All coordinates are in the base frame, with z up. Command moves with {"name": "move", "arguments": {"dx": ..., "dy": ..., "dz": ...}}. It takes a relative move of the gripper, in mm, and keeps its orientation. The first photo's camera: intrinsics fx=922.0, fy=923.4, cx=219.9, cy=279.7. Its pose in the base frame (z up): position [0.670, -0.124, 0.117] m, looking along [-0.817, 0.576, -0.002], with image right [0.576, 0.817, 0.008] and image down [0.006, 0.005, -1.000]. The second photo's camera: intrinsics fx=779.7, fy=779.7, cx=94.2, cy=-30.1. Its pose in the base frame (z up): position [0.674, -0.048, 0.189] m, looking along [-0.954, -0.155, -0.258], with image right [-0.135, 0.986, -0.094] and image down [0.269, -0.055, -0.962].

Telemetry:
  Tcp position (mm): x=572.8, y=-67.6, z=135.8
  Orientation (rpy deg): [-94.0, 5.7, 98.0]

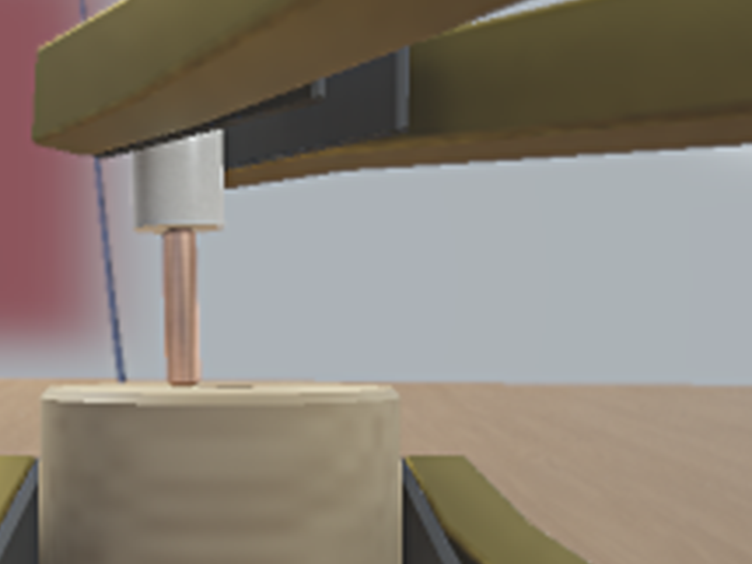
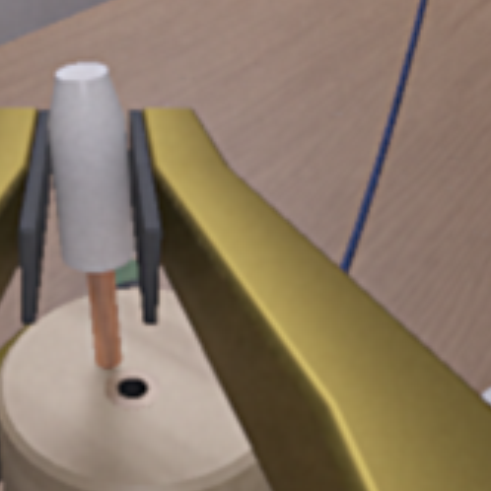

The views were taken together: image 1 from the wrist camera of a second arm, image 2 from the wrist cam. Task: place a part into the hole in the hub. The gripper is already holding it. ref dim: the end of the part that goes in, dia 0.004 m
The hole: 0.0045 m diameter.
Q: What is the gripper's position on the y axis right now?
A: -67.6
